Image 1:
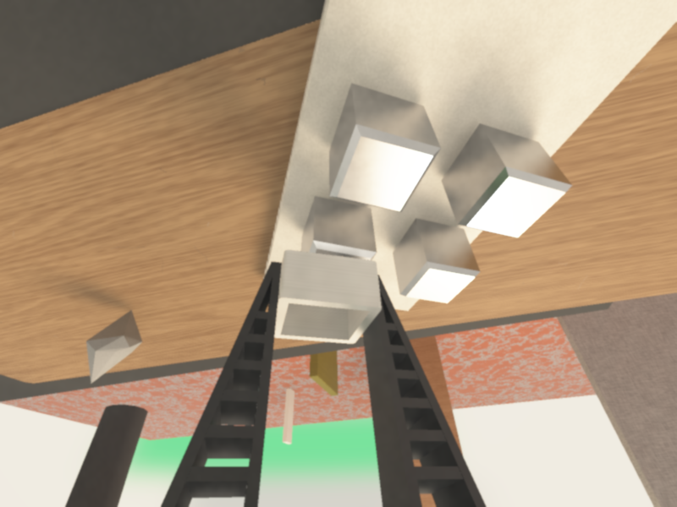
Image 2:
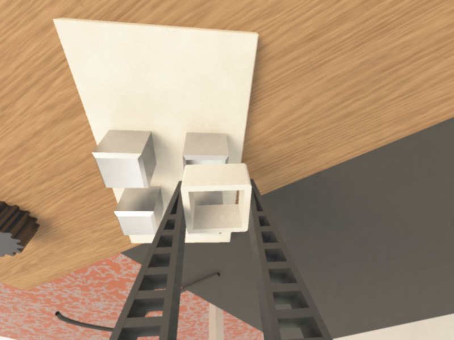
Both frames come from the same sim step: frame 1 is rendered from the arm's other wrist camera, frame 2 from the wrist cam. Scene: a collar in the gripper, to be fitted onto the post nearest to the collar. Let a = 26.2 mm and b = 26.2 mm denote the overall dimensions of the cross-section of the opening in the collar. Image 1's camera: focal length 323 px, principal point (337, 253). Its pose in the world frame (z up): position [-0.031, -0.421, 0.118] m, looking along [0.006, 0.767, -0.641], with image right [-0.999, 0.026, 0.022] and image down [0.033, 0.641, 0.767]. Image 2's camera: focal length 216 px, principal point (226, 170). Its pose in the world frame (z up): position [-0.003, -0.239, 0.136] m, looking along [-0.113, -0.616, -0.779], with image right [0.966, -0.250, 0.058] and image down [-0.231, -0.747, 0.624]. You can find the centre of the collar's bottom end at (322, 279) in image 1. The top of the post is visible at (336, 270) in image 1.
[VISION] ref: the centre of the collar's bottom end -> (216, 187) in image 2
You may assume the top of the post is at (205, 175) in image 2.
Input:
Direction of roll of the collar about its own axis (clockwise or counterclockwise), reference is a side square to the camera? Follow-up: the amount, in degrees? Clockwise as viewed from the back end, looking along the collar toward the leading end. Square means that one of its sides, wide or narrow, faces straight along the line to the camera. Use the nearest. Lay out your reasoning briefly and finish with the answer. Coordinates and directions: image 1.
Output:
Across its leading end, its midline runs from (279, 274) to (363, 283)
Square to the camera, that would run from (279, 278) to (365, 279)
So it's rolled about 11° clockwise
=> clockwise, 11 deg

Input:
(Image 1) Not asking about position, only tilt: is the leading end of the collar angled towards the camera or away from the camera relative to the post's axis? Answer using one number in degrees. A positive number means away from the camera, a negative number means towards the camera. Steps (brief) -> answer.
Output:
Leading end at (322, 279)
10 mm back along its center line: (322, 302)
If it were straight, that would be at (322, 301)
The difference has a component of 1.0 px away from the camera
At about 1.46 px/mm, that's 1.0 / 1.46 = 0.7 mm
Its back end leans asin(0.7 / 10) = 4° that way, so its leading end points towards the camera
=> -4

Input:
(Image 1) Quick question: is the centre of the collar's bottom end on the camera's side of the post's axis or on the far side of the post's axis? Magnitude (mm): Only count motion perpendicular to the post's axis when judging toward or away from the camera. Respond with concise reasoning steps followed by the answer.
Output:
Image 1: leading end at (322, 279), post at (336, 270)
Image 2: leading end at (216, 187), post at (205, 175)
Let g be the gap along the axis, d the offset away from image 1's camera, and s the offset to the right in image 1
s ≈ -5.2 mm
In image 1 it looks 3.3 mm out along the axis: 0.8 g + 0.6 d + 0.02 s = 3.3
In image 2 it looks 7.1 mm out along the axis: 0.64 g - 0.73 d + 0.22 s = 7.1
Solving: g = 7.7 mm, d = -4.6 mm
=> camera's side, 4.6 mm

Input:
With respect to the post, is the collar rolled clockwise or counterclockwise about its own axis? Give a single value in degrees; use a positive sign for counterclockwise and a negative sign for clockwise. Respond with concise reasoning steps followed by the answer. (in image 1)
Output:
Across its leading end, its midline runs from (279, 274) to (363, 283)
Matched to the post, that would run from (280, 272) to (363, 285)
So it's rolled about 3° counterclockwise
=> 3
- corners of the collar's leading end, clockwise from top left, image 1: (284, 248), (377, 260), (352, 302), (275, 294)
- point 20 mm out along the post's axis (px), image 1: (337, 313)
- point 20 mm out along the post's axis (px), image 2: (204, 200)
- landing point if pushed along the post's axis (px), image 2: (216, 179)
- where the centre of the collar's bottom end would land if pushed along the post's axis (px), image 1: (323, 263)
